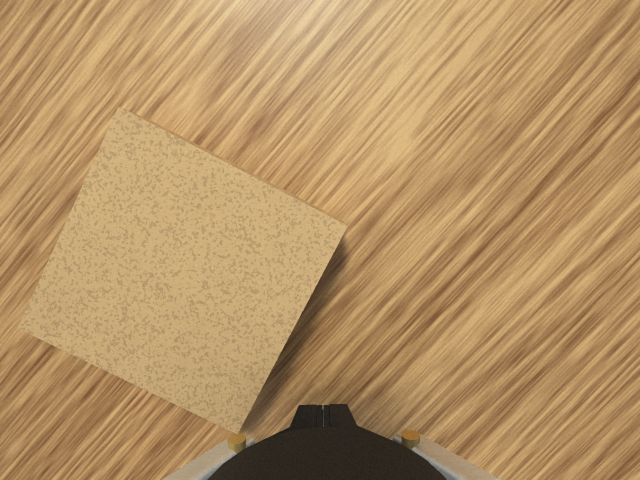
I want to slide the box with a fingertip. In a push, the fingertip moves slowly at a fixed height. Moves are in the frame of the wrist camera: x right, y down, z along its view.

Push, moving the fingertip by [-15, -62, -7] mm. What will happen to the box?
It slides, and turns counterclockwise by about 30° (seen from above).

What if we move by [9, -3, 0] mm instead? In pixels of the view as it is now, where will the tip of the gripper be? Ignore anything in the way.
[354, 412]
